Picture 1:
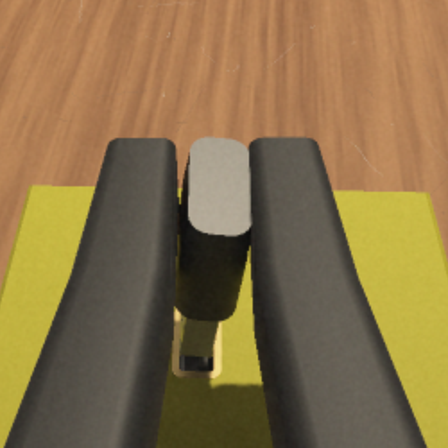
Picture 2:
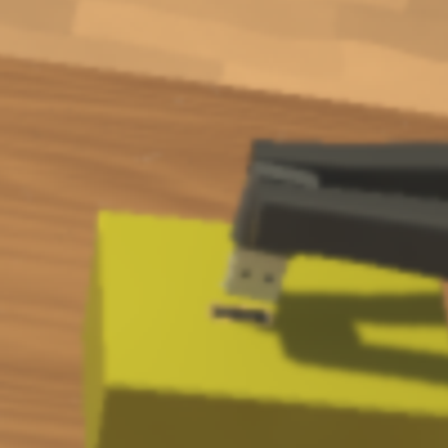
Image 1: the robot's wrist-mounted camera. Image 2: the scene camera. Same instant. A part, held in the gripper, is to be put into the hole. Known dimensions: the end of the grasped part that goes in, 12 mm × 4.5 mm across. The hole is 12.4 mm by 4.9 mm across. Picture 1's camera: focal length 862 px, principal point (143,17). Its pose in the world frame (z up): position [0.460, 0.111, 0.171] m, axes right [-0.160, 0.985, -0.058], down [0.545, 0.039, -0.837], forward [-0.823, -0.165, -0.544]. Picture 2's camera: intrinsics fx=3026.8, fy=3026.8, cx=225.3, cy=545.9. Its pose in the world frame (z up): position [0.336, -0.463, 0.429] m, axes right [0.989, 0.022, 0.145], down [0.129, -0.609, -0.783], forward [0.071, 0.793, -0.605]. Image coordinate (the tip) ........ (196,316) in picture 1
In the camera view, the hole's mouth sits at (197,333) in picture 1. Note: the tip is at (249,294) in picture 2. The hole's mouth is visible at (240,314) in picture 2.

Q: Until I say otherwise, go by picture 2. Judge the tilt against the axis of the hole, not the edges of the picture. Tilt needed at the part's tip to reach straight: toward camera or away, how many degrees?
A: Away, 8°
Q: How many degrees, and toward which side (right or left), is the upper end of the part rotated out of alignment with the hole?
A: 6° to the right
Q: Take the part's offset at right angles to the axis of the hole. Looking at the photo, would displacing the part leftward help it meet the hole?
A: Yes
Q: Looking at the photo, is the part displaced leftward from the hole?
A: No
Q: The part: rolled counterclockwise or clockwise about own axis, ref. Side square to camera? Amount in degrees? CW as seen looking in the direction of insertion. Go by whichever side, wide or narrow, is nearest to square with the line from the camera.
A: Unclear from this view: probably between 16 deg clockwise and 20 deg counterclockwise. A closer look or another angle would help.
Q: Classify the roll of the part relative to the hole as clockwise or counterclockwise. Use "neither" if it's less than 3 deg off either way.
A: neither
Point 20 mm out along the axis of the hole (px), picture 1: (194,237)
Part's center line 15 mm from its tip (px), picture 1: (207,255)
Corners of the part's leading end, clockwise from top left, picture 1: (181,277), (212,280), (212,358), (178,355)
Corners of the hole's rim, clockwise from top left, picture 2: (212,305), (267,310), (268,322), (213,317)
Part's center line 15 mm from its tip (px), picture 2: (267,234)
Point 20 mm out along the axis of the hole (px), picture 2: (254,237)
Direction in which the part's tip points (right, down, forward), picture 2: [-0.26, 0.84, 0.48]
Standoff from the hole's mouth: 0.0053 m
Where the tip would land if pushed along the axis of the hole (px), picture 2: (245,314)
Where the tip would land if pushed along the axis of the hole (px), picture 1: (197,340)
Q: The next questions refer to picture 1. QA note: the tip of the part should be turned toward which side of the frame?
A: Right
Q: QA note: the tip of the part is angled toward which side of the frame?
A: Left
